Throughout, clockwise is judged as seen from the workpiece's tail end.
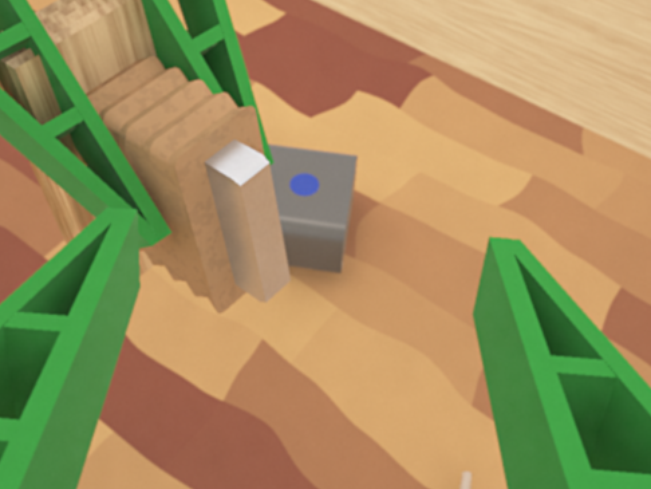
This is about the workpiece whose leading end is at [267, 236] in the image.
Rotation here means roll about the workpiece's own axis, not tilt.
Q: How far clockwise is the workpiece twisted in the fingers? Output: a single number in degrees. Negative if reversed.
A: 0
